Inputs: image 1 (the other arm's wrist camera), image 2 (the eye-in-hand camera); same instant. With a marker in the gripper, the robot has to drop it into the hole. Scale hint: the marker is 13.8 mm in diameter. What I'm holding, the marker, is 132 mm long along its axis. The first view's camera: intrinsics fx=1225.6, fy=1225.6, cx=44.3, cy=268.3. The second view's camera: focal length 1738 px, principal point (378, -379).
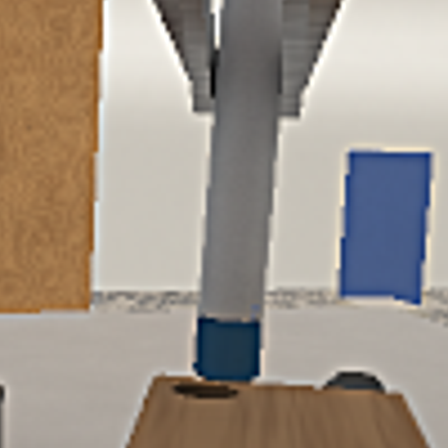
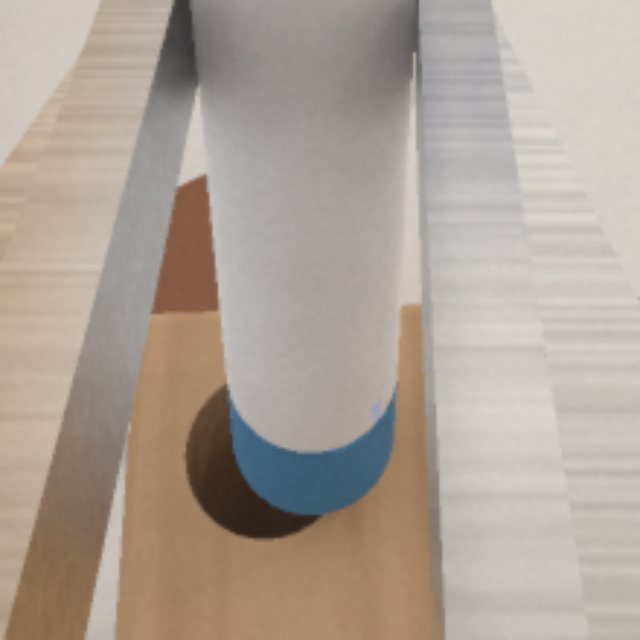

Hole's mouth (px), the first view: (205, 390)
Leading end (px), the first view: (225, 376)
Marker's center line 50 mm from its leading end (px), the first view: (244, 139)
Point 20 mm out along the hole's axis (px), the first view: (210, 297)
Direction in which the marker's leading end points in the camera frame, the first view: [-0.06, 0.99, 0.14]
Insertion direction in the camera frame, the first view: [-0.04, 0.99, 0.14]
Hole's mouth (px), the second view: (268, 451)
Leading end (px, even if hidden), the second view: (313, 435)
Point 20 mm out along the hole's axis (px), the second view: (256, 345)
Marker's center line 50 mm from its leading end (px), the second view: (306, 112)
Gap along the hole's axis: 3 mm
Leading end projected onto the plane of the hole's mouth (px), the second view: (314, 451)
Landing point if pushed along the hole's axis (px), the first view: (224, 392)
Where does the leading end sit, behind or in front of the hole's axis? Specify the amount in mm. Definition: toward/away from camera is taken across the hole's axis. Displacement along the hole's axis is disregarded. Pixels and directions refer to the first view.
0 mm
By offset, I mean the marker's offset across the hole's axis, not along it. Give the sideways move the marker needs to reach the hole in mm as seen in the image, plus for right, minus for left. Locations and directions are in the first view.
-4 mm
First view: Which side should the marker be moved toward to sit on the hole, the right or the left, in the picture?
left
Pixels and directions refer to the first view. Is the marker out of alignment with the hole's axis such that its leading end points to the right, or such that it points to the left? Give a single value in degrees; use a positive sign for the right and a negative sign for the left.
-1
